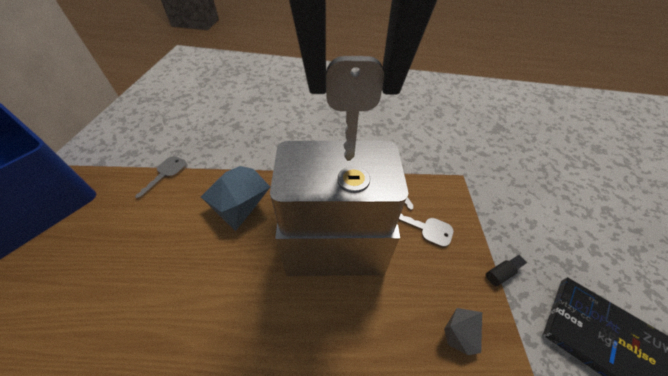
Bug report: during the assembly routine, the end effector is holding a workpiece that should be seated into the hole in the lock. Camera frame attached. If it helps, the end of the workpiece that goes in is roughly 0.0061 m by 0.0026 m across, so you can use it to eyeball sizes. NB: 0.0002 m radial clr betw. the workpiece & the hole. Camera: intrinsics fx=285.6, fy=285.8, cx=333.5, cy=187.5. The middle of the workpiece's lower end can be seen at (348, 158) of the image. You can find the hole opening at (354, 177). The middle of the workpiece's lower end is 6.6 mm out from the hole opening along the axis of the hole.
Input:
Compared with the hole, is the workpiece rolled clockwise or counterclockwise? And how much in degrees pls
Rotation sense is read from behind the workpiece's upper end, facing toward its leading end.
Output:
Hard to tell from this view: somewhere between 15° clockwise and 13° counterclockwise. A closer look or another angle would help.
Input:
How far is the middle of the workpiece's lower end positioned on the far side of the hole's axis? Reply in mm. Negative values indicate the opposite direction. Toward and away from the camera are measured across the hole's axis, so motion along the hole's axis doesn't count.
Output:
7.3
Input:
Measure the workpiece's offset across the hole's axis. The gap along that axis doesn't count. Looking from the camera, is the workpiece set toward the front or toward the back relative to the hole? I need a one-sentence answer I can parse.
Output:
It is set toward the back.
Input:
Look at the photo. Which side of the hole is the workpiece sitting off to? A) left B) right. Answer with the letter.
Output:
A
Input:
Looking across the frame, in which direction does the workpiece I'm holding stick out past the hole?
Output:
To the left.
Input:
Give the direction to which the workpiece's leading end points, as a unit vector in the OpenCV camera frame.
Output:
[-0.02, 0.63, 0.78]
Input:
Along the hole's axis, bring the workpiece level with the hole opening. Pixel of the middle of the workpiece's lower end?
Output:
(347, 167)
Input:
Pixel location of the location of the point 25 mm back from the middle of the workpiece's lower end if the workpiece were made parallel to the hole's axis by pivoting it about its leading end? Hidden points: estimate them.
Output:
(351, 121)
